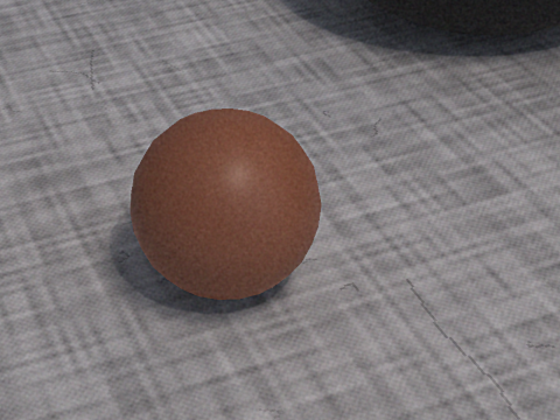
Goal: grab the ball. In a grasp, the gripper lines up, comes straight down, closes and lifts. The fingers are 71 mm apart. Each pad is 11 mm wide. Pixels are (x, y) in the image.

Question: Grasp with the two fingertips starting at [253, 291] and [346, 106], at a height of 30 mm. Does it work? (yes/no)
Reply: no
